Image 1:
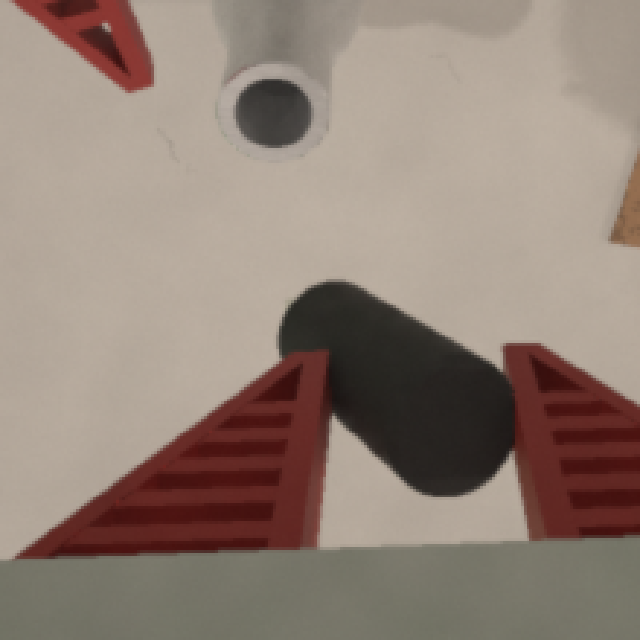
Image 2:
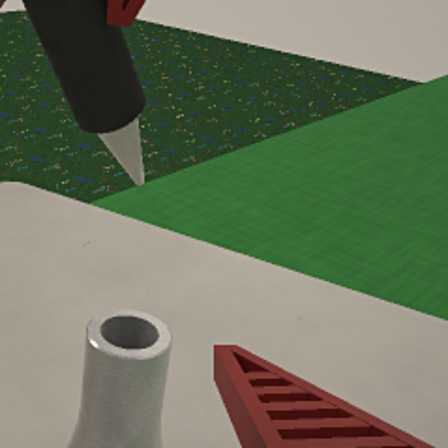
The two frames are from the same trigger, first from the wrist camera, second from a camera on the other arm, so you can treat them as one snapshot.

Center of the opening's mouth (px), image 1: (273, 113)
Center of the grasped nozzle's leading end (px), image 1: (289, 304)
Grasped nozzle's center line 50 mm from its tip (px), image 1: (407, 391)
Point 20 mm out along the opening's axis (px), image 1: (266, 172)
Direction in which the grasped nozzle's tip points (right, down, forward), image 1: [-0.35, -0.06, 0.94]
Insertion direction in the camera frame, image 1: [-0.03, -0.45, 0.89]
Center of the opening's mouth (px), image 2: (129, 332)
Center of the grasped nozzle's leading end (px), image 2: (140, 182)
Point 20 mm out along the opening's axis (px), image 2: (138, 253)
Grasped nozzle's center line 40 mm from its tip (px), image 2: (80, 34)
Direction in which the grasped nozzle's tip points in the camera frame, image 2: [0.35, 0.69, 0.64]
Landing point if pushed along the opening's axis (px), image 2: (128, 287)
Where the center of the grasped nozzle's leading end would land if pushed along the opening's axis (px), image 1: (296, 209)
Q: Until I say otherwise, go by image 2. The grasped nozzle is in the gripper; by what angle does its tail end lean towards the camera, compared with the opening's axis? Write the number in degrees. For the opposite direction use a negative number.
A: 21
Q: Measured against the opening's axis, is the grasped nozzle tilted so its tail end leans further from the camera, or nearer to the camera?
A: Nearer
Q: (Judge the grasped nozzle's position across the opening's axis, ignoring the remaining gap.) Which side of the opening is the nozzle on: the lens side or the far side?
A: the far side
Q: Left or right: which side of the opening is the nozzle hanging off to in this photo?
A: left
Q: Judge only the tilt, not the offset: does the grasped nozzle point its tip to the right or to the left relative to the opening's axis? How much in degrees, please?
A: Right, 21°
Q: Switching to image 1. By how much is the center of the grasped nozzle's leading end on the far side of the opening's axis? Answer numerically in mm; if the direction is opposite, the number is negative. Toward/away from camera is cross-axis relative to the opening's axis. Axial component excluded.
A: 18.3
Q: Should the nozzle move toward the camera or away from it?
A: toward
